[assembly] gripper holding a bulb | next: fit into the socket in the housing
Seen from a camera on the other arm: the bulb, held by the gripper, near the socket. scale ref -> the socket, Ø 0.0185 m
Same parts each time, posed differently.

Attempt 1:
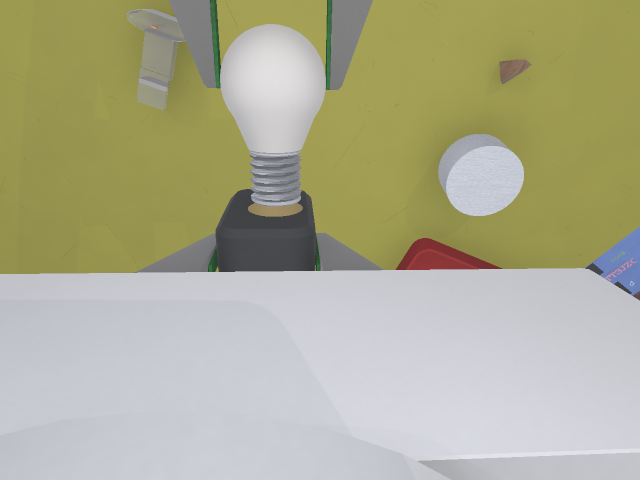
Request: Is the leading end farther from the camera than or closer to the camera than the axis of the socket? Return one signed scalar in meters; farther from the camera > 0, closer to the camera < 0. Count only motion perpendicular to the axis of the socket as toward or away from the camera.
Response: -0.001
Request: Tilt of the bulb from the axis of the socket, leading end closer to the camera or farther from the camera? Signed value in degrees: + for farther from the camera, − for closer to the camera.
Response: 0
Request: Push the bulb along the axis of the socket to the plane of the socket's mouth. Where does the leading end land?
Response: (276, 208)
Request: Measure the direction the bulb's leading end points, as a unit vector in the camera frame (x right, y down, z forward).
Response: [-0.02, 0.93, 0.37]
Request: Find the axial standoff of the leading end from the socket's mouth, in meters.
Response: 0.003

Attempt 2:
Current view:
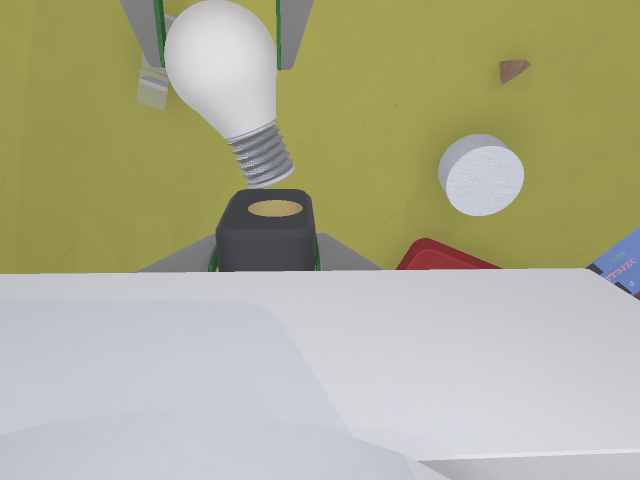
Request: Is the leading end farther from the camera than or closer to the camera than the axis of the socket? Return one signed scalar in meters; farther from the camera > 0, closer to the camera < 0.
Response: -0.003
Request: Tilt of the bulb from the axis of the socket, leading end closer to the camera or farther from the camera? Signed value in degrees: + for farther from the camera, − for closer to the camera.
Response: 1
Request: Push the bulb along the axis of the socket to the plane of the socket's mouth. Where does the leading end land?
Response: (273, 210)
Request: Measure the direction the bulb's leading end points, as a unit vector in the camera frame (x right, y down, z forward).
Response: [0.34, 0.85, 0.40]
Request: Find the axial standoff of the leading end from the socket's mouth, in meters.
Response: 0.011

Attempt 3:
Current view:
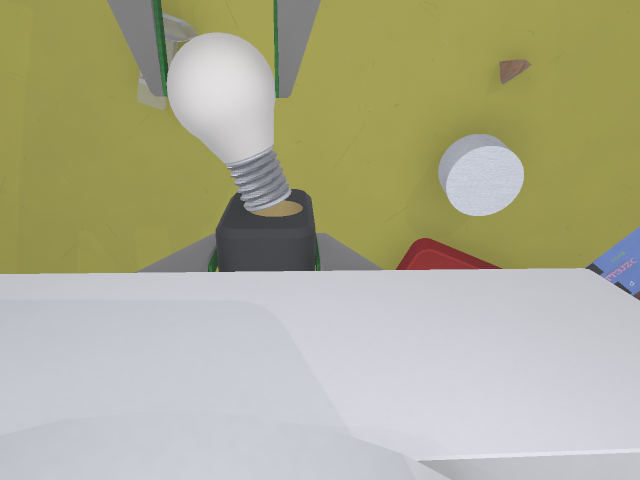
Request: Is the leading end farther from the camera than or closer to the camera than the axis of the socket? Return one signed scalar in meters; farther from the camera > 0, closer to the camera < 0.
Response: -0.001
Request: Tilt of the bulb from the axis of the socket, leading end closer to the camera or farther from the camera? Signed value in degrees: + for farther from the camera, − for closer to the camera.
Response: 0
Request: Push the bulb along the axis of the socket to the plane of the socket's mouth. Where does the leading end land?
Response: (269, 208)
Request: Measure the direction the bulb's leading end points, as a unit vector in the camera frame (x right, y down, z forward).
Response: [0.33, 0.86, 0.39]
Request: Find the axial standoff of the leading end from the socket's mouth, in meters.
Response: 0.003

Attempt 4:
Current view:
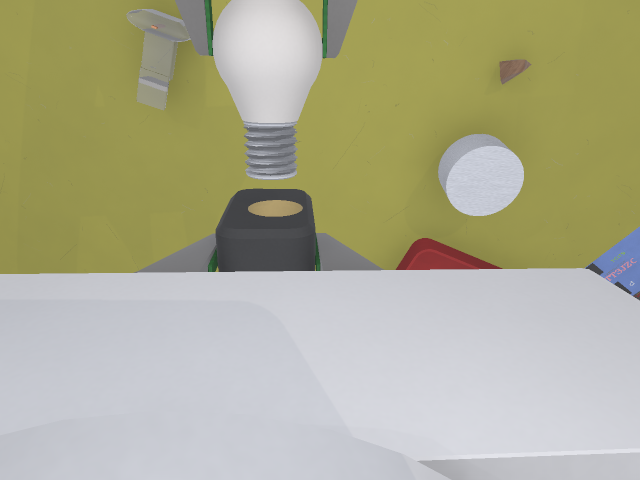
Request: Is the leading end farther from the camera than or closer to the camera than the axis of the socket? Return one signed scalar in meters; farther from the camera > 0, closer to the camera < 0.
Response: -0.002
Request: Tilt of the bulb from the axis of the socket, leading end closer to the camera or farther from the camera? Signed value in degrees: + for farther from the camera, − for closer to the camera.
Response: 0
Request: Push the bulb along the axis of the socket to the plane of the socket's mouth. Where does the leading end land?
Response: (272, 209)
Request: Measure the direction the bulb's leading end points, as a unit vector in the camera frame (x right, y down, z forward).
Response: [-0.02, 0.93, 0.37]
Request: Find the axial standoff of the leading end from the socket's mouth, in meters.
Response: 0.012

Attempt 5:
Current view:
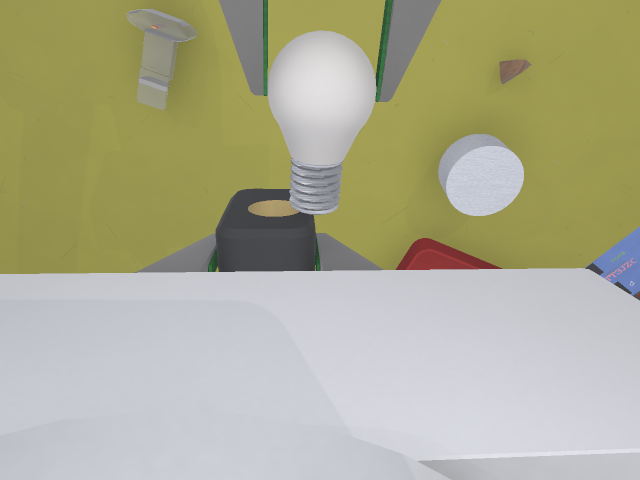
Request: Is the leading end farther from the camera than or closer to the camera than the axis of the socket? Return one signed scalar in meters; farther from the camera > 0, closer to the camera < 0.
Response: -0.001
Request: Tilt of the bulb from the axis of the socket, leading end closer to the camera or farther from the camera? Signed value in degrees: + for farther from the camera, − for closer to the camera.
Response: 9
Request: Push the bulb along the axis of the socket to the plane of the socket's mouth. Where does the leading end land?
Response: (314, 209)
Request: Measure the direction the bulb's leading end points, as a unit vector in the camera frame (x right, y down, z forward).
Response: [-0.07, 0.86, 0.50]
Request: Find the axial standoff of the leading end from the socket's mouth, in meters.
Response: 0.002

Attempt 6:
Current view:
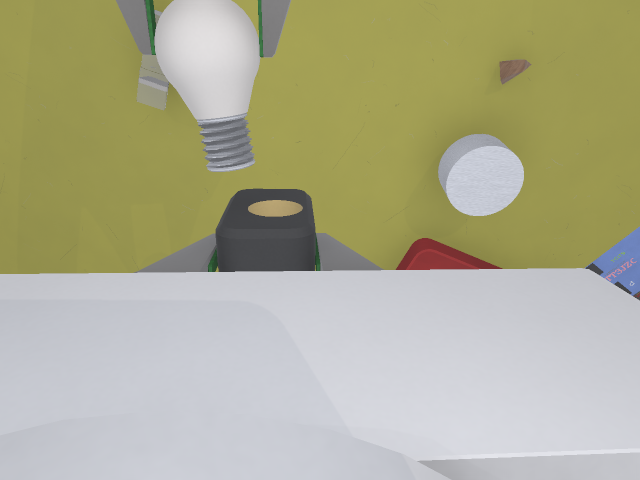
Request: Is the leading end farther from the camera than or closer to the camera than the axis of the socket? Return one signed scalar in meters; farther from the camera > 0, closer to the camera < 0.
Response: 0.010
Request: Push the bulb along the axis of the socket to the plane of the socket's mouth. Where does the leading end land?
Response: (233, 200)
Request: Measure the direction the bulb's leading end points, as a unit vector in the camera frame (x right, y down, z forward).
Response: [0.11, 0.92, 0.38]
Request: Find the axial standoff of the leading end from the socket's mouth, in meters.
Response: 0.012

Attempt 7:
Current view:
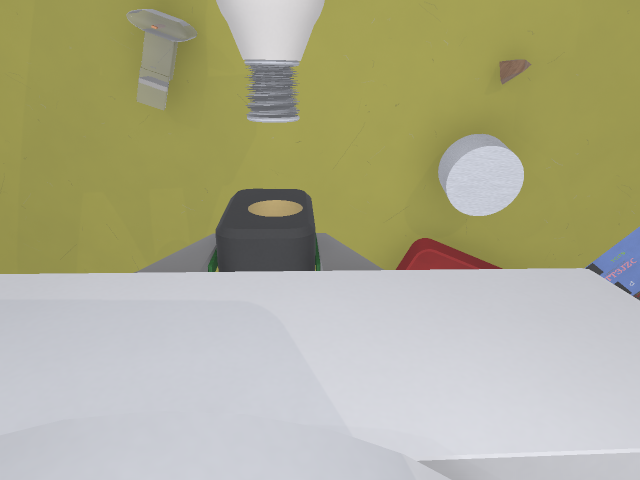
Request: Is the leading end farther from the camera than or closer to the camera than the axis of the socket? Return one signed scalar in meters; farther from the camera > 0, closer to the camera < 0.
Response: 0.000
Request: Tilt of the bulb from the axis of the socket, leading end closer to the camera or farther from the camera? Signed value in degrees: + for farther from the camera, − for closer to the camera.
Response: 0
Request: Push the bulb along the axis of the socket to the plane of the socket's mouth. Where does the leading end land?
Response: (275, 207)
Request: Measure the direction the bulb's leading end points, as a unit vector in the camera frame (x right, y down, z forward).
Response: [-0.02, 0.93, 0.37]
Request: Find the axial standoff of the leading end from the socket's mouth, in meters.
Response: 0.029
